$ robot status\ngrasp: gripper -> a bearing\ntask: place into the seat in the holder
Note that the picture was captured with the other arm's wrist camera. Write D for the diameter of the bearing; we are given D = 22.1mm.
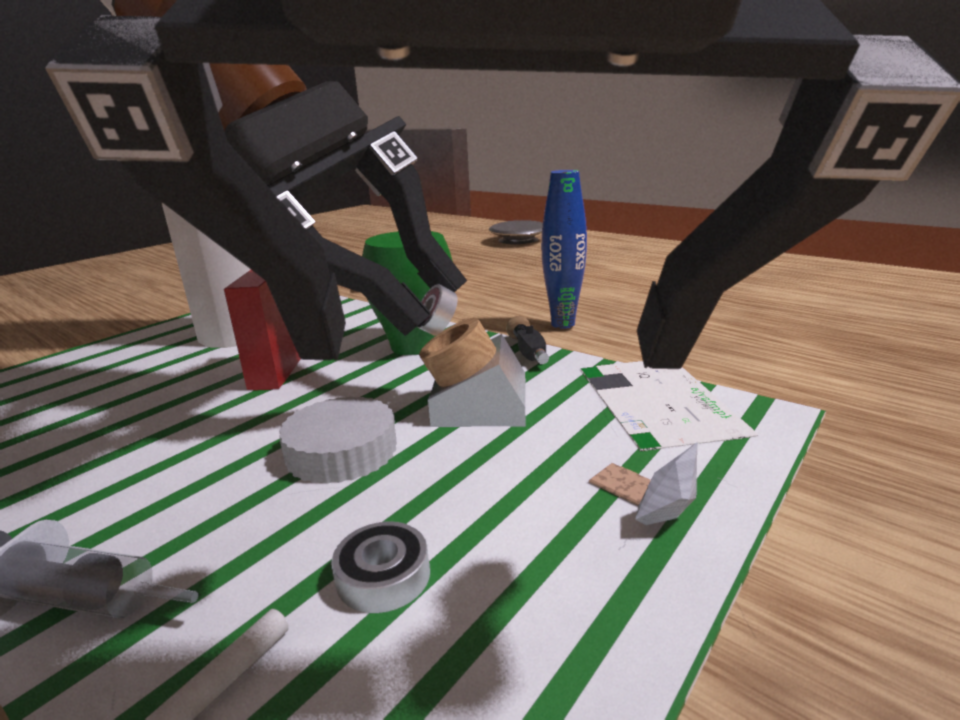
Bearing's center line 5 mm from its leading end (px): [434, 309]
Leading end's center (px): [443, 313]
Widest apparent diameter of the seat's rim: 47 px
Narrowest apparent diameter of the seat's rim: 13 px
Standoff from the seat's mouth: 11.8 mm
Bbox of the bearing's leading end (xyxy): [430, 292, 457, 335]
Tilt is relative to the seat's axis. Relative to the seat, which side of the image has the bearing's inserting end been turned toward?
Right
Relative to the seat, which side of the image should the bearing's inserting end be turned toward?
Left
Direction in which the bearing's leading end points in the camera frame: [0.79, 0.39, 0.47]
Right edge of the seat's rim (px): [468, 324]
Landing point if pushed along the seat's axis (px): [456, 334]
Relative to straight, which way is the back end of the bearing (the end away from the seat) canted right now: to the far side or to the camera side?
Camera side
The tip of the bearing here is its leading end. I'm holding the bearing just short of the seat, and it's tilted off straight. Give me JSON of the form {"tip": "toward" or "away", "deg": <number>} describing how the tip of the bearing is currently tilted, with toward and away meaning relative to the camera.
{"tip": "away", "deg": 13}
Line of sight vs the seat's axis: 75°
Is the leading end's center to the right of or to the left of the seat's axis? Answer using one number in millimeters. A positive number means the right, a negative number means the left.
4.0
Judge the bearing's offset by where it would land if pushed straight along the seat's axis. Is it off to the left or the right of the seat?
right
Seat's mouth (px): [448, 337]
